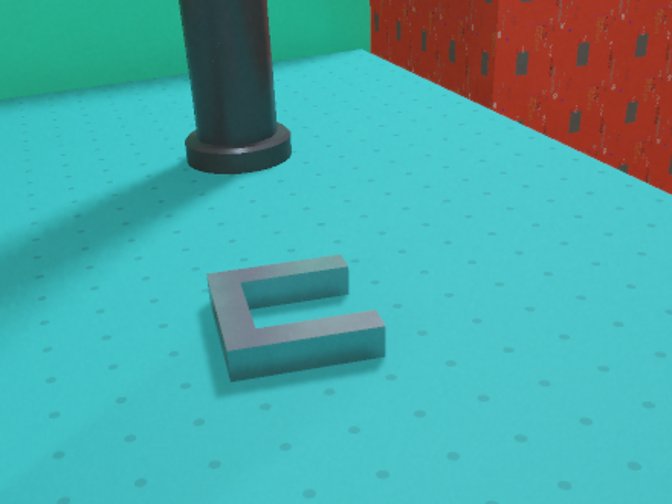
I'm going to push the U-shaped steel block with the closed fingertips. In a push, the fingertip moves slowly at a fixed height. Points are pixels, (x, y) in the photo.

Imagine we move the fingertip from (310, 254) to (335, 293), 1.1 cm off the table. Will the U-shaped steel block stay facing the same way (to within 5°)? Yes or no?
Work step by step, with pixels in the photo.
In the photo, it goes mostly down.
The center of mass is at (276, 314).
The push's line passes right of the center of mass.
Pushing down, right of the center of mass, turns it clockwise.
Answer: No
